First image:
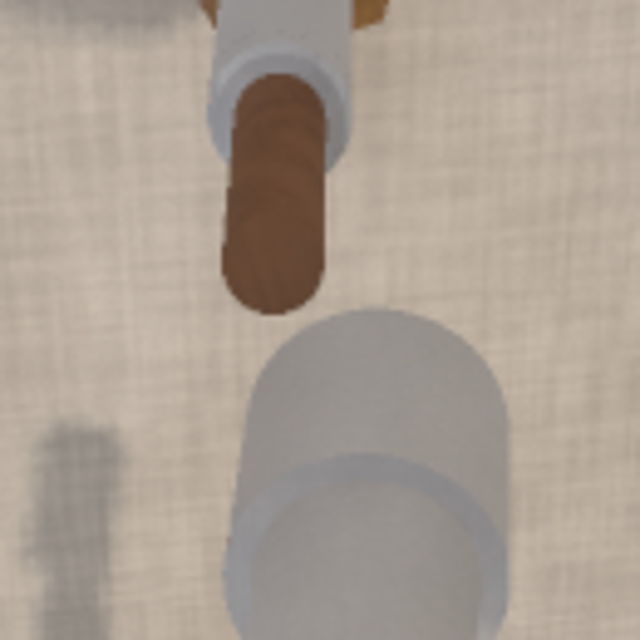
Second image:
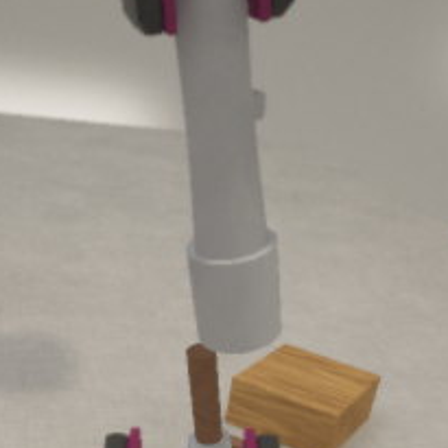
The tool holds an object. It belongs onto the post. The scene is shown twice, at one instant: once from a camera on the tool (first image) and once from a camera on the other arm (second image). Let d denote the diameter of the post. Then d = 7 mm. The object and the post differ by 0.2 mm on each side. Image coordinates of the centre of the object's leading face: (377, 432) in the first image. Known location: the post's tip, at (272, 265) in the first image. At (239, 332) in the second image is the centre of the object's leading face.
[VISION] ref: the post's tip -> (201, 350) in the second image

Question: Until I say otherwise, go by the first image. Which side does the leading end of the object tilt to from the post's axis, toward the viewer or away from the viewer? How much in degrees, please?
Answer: 0°
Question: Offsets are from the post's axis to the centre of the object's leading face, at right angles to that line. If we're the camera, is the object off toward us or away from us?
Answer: away from us
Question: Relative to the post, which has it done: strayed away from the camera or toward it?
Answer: away
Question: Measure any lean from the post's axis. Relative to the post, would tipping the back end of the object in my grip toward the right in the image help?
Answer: Yes
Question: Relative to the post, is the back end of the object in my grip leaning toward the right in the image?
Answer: No
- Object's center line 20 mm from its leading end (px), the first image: (365, 592)
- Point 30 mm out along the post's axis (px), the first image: (261, 492)
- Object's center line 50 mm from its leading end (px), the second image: (213, 57)
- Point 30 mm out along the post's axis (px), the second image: (189, 216)
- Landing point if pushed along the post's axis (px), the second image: (241, 362)
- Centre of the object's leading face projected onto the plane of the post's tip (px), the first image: (376, 380)
